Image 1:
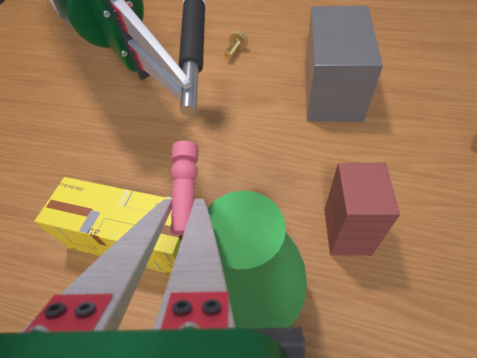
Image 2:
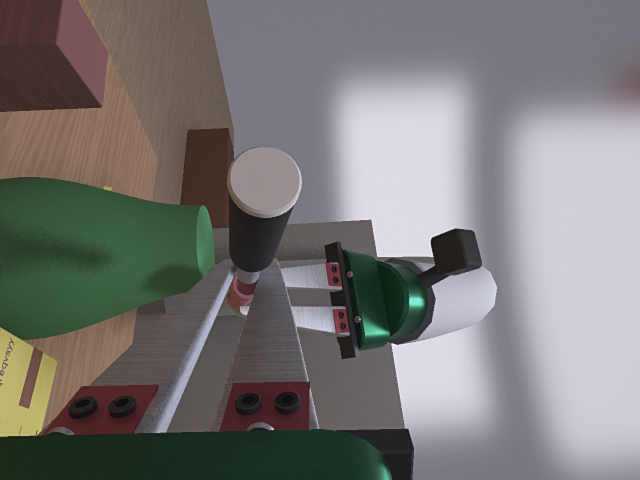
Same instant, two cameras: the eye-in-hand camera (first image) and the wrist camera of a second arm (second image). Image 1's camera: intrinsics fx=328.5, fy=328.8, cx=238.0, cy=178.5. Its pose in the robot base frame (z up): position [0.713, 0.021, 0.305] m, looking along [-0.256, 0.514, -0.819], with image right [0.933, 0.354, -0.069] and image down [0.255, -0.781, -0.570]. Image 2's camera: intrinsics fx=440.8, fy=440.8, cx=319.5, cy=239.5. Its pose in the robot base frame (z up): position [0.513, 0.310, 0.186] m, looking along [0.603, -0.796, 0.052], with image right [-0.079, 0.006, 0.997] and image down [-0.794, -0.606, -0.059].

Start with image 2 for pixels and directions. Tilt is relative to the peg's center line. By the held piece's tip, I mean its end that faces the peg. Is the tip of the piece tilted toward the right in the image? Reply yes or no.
yes

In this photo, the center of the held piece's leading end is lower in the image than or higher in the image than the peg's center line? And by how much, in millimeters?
0.3 mm lower

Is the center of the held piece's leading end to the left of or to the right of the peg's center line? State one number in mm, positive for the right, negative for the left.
0.6

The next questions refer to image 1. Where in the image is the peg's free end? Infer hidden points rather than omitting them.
(188, 110)

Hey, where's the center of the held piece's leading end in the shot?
(185, 146)

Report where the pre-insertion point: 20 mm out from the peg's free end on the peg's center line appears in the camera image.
(186, 138)

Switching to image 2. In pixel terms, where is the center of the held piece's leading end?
(247, 283)

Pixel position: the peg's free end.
(248, 272)

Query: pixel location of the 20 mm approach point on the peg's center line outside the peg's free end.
(246, 280)

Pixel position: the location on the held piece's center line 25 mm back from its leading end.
(242, 292)

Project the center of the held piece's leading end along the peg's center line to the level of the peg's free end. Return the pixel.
(249, 272)

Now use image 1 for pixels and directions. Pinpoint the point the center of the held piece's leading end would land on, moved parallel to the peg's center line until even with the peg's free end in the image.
(187, 110)
